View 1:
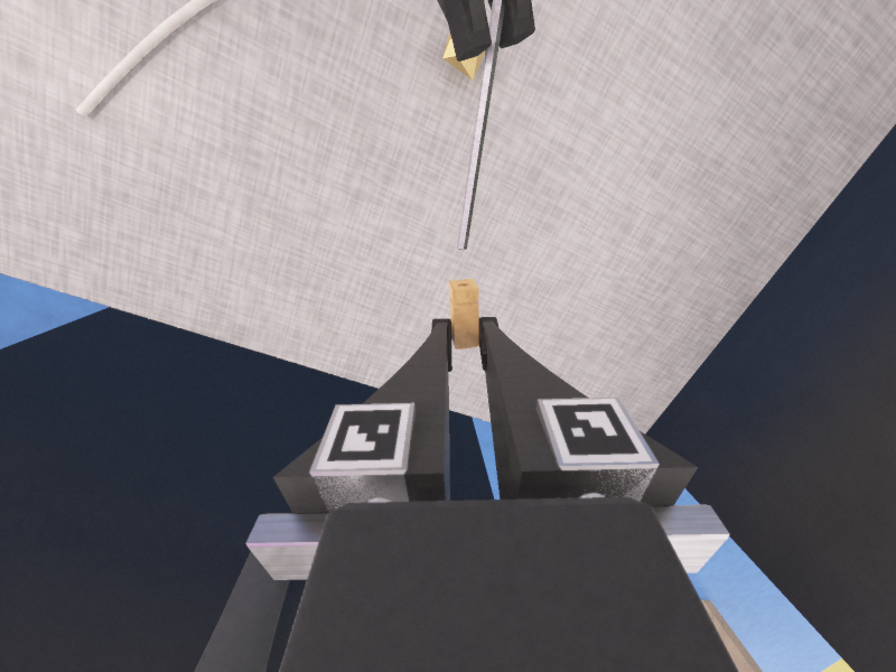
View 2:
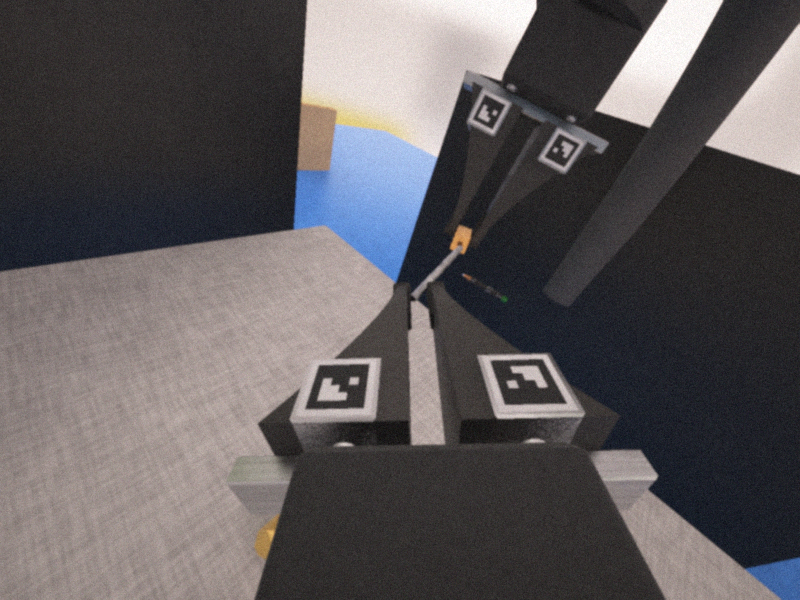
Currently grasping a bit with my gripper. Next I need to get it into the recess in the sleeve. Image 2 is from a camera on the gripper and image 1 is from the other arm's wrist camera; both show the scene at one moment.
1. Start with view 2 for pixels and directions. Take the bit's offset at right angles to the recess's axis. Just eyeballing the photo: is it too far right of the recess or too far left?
It's too far right.

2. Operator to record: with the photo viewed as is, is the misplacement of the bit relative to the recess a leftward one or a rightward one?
Rightward

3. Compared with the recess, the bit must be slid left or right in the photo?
Left

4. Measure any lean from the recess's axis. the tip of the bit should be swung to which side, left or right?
left

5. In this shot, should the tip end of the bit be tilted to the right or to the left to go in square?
It should be tilted to the left.

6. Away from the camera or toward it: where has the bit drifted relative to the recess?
Toward it

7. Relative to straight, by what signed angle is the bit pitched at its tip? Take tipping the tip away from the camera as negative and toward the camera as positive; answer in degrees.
+4°

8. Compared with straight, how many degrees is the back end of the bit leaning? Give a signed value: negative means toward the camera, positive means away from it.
+4°

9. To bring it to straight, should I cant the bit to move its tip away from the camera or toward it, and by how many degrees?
Tip away from the camera, 4°
